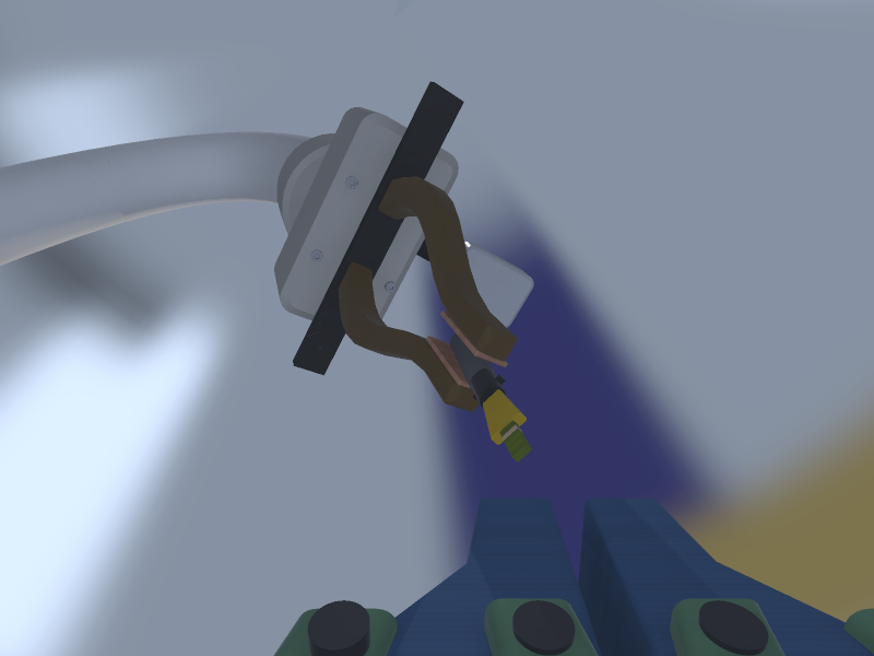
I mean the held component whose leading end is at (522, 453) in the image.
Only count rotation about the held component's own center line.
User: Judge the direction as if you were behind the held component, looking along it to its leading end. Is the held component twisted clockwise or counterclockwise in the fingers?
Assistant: counterclockwise
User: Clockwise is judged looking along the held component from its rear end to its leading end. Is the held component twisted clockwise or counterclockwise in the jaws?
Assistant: counterclockwise
